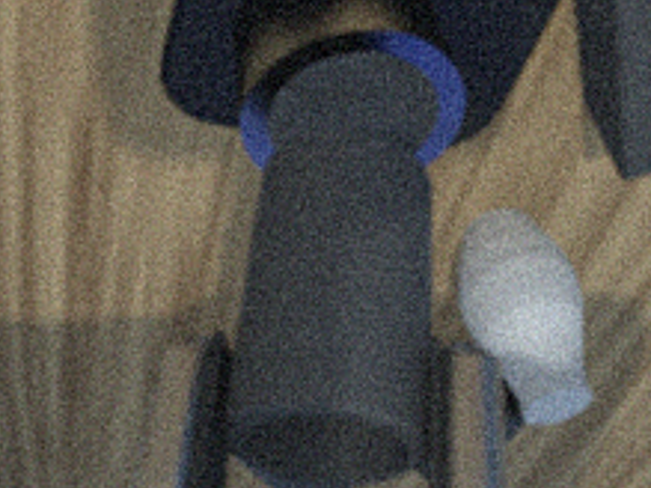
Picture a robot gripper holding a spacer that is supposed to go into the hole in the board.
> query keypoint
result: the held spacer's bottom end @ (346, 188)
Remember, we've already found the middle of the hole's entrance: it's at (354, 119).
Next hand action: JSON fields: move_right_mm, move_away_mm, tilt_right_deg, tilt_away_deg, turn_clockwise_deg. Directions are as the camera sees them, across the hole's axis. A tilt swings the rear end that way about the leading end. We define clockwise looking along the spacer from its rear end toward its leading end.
{"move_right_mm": 2.5, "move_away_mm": -1.7, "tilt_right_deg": 13, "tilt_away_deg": 0, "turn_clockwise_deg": 0}

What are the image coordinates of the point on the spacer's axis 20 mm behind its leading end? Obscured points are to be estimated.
(333, 347)

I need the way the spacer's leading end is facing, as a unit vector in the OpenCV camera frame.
[0.00, -0.68, 0.73]

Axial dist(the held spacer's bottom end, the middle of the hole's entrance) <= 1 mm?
no

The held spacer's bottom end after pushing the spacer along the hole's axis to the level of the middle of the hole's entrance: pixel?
(335, 134)
